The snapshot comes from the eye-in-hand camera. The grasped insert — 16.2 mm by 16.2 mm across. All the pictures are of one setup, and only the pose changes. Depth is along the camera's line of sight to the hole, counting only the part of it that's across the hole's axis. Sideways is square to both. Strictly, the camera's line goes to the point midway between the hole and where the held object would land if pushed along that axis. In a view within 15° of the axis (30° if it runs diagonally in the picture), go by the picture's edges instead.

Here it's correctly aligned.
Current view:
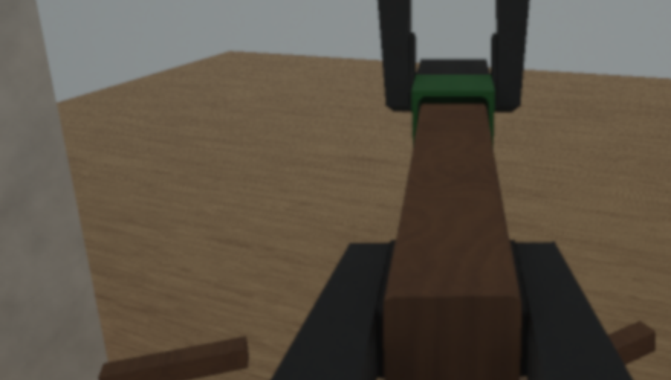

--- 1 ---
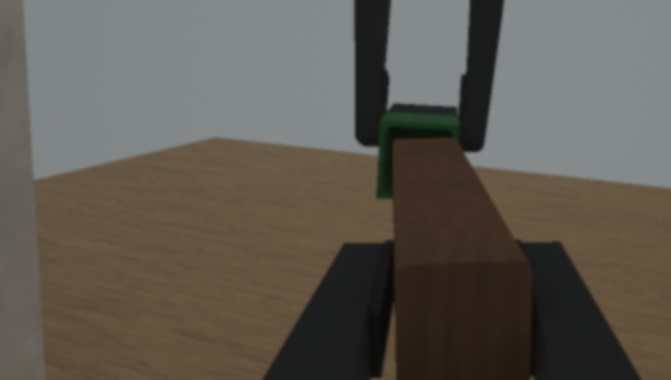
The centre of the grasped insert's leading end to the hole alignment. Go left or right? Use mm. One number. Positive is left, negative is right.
2
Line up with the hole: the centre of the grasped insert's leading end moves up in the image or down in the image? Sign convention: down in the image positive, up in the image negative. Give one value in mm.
0
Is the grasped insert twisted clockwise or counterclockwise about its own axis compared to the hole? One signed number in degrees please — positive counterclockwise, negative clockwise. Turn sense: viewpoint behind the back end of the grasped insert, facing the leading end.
3.3
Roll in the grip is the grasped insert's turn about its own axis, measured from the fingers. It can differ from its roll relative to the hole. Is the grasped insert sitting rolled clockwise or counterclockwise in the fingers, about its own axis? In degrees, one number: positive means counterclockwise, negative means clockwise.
0.0
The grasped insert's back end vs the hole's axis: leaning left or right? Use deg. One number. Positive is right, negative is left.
4.7
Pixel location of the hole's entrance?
(417, 161)
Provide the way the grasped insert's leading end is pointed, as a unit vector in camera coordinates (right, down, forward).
[-0.12, -0.06, 0.99]

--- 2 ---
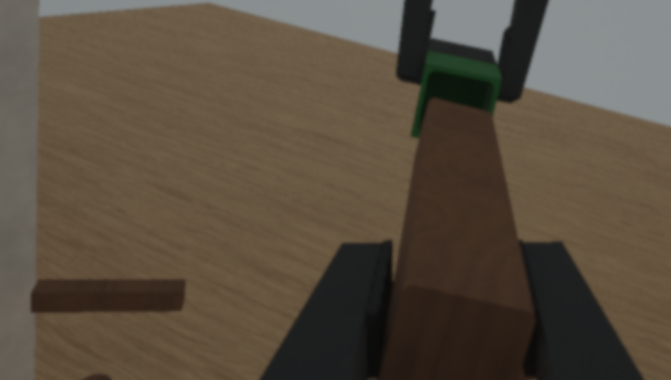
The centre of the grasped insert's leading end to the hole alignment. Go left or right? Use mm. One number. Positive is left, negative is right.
-1
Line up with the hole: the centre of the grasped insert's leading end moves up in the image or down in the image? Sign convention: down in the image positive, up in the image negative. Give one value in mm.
-3
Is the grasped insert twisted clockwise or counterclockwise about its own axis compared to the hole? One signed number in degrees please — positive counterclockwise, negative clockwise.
-2.8
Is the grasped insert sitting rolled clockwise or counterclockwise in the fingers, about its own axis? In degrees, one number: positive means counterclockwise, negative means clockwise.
-14.6
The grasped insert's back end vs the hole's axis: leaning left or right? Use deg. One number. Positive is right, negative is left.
0.1
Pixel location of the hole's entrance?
(455, 108)
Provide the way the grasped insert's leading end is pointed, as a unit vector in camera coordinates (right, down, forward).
[-0.04, -0.20, 0.98]

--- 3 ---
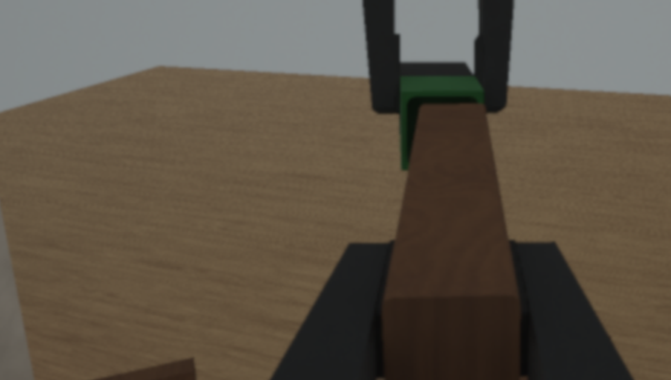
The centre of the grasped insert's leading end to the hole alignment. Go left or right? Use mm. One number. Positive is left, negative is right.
2
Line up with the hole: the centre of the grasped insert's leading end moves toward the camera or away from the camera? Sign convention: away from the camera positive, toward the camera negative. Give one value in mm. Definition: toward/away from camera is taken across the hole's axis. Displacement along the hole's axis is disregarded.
-1
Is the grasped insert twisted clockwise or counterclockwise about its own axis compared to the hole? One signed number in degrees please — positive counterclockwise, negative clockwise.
1.8
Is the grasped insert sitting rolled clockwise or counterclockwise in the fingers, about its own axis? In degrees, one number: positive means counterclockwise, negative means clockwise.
1.0
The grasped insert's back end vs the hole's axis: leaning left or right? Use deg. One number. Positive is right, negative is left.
-5.2
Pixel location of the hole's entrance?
(442, 131)
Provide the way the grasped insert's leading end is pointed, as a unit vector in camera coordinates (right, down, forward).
[-0.03, -0.19, 0.98]

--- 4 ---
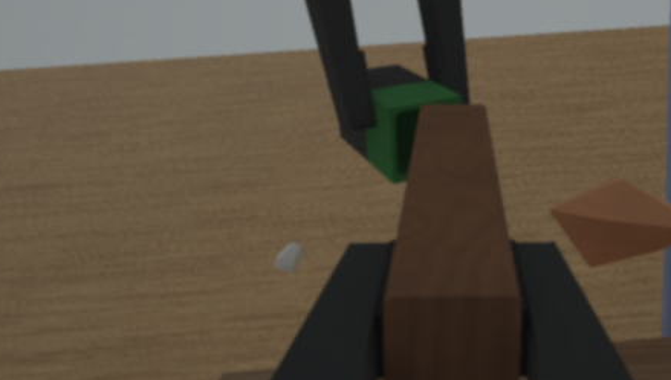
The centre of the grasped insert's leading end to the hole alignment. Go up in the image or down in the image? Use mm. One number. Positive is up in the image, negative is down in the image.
-4
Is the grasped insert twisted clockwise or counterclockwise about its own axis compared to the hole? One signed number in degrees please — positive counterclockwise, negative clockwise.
-2.9
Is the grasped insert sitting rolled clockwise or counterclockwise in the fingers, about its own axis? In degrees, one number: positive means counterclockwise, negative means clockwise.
0.0
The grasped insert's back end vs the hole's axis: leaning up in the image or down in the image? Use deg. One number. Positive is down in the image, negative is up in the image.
14.7
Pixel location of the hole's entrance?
(428, 139)
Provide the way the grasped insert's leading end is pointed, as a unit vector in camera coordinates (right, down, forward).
[-0.03, -0.19, 0.98]

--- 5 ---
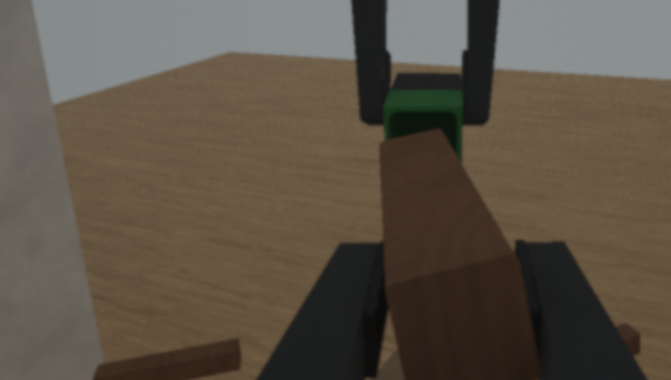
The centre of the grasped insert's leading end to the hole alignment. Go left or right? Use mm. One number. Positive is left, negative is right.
-1
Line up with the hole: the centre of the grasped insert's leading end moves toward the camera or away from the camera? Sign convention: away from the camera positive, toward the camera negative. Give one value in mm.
-2
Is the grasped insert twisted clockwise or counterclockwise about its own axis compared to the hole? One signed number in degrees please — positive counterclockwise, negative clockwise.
11.2
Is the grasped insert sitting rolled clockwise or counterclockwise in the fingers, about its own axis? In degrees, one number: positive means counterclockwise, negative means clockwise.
11.6
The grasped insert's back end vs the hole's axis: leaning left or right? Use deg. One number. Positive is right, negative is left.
5.5
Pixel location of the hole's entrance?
(423, 144)
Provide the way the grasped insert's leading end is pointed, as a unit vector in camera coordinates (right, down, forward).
[-0.15, -0.08, 0.99]
